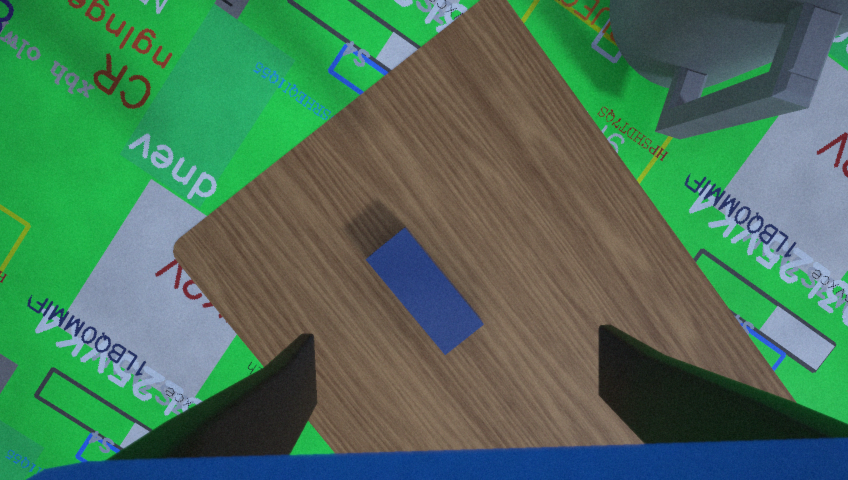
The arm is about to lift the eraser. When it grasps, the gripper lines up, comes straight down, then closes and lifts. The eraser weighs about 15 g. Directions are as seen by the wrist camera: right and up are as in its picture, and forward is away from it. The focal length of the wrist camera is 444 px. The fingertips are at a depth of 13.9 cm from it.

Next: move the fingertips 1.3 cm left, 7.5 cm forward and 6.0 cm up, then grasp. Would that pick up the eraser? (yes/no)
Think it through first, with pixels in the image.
Open fingertips: [326, 199] and [510, 194]
Their height above the table: 0.5 cm
Way in: clear.
Between the pads: nothing. They close 0.3 cm to the side of it.
Answer: no
